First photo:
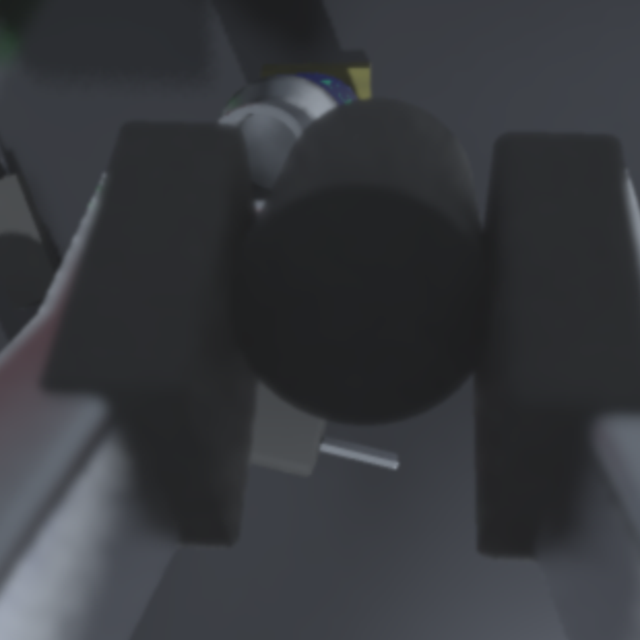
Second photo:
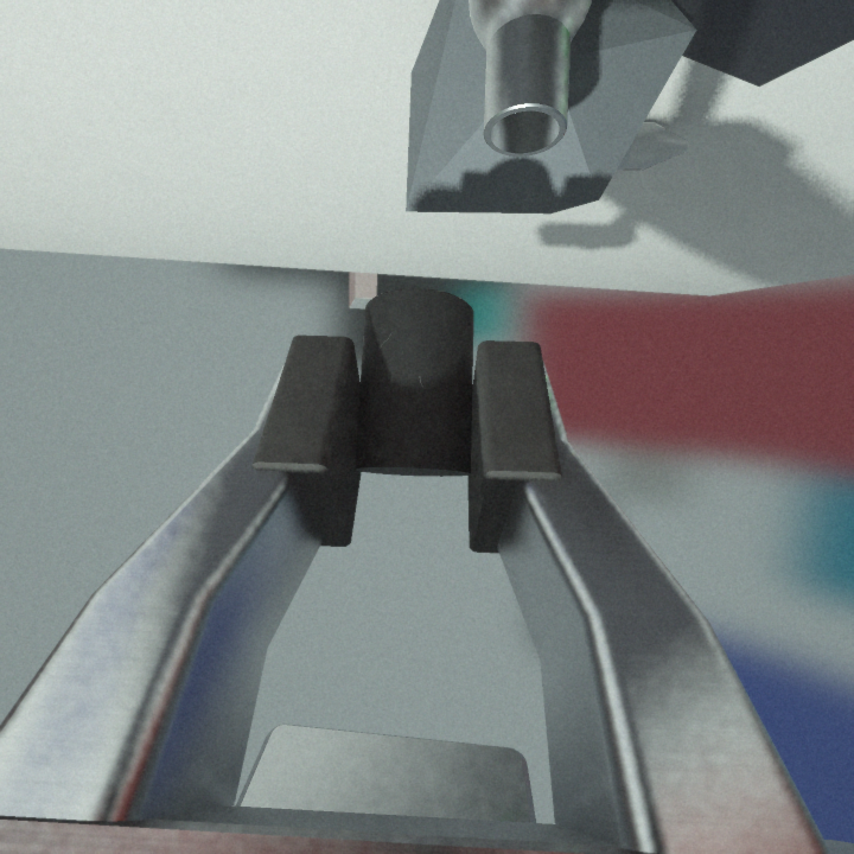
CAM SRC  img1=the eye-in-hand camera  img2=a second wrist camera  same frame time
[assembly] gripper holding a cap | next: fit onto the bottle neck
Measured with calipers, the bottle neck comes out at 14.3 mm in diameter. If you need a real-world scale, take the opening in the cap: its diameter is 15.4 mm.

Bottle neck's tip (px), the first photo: (258, 157)
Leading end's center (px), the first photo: (377, 193)
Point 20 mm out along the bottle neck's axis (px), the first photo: (230, 174)
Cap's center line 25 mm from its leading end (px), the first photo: (363, 294)
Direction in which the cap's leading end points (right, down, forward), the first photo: [0.04, -0.42, 0.91]
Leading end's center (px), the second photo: (419, 312)
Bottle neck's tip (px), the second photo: (524, 133)
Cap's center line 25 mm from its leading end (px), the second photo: (413, 453)
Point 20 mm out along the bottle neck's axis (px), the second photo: (519, 248)
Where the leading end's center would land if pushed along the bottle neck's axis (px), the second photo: (426, 131)
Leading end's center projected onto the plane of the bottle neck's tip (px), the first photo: (386, 162)
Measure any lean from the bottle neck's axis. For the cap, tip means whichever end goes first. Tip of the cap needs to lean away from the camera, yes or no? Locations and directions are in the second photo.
No
